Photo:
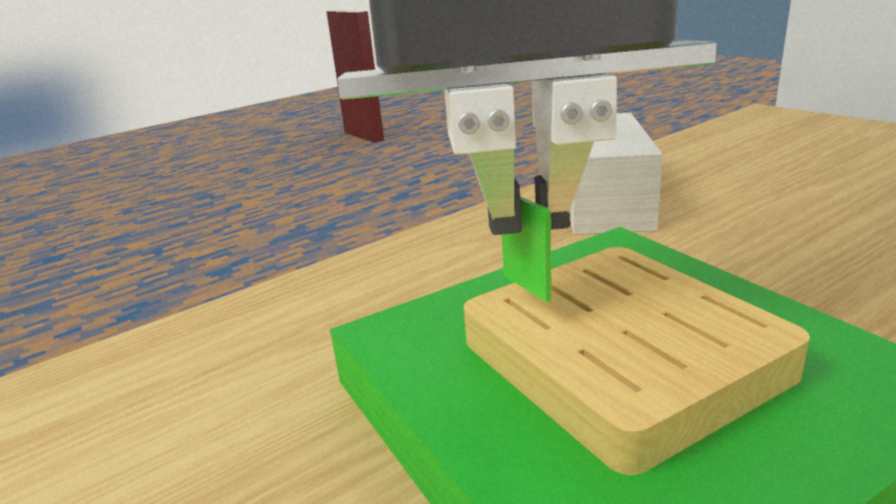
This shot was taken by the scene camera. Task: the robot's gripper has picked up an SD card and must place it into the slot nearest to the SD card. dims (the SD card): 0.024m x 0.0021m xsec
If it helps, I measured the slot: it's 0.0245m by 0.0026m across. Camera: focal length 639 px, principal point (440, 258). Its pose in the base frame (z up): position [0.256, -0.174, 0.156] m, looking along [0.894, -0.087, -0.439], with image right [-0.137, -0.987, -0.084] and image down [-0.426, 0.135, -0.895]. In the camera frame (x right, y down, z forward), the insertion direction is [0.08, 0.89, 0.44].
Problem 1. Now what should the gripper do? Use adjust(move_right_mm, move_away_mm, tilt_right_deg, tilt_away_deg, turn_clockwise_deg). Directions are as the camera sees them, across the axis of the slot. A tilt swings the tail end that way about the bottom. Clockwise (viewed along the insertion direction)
adjust(-0.1, 0.2, 0, 0, 0)

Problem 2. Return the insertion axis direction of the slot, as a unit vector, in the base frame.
[0.00, 0.00, -1.00]

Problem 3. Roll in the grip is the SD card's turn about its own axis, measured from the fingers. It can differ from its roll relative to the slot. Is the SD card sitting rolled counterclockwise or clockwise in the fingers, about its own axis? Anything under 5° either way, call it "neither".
Counterclockwise

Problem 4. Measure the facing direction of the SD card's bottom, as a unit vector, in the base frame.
[0.00, 0.00, -1.00]

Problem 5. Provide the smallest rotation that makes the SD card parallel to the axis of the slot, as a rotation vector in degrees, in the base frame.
[0, 0, 0]

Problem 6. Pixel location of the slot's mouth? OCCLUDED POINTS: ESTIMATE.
(526, 312)

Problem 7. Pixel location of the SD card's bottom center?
(526, 288)

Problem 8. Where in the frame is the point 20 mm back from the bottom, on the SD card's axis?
(524, 234)

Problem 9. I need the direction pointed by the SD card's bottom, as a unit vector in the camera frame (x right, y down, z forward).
[0.08, 0.89, 0.44]

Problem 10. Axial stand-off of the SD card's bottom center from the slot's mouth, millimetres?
9.8 mm

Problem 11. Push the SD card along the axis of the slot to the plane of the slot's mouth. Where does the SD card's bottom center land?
(527, 312)
